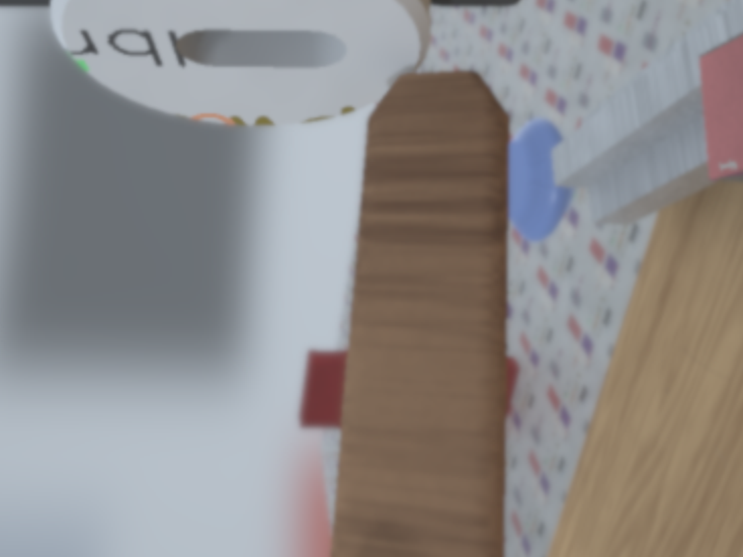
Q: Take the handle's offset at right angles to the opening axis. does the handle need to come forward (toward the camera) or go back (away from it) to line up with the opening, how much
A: forward, 2.9 mm
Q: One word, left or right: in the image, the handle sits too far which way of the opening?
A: right
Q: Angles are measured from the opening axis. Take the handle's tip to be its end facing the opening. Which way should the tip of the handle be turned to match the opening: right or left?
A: Left
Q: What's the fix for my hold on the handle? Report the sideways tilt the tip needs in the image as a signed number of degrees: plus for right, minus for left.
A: -5°
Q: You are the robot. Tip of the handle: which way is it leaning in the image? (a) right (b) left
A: a
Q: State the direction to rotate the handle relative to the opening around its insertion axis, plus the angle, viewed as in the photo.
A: clockwise, 19°
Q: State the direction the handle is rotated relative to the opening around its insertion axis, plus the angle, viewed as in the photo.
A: counterclockwise, 19°
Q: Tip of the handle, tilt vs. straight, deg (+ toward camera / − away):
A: 2°
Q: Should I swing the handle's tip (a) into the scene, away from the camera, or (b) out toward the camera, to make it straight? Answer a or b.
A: a
